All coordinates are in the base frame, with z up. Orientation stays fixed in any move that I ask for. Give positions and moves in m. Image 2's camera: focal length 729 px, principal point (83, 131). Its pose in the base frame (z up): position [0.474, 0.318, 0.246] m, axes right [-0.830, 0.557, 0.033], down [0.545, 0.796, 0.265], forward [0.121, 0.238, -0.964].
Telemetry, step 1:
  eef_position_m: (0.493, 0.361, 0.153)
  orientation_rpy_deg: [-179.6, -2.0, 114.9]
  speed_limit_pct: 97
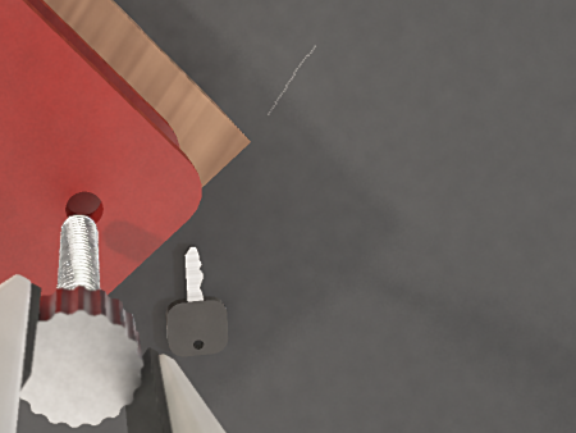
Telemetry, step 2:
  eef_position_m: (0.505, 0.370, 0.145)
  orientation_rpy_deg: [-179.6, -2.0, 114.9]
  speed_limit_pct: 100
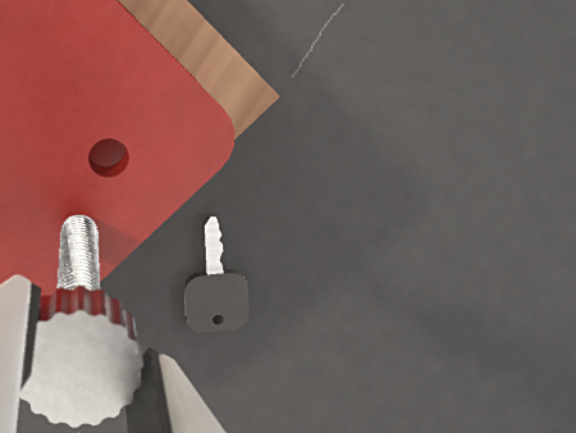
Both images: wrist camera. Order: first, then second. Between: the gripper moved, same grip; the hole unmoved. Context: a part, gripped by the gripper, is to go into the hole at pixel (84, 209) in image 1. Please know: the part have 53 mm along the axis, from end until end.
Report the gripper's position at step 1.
(0.493, 0.361, 0.153)
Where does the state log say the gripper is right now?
(0.505, 0.370, 0.145)
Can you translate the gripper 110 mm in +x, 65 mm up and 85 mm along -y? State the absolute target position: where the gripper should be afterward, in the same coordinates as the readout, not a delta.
(0.615, 0.285, 0.210)
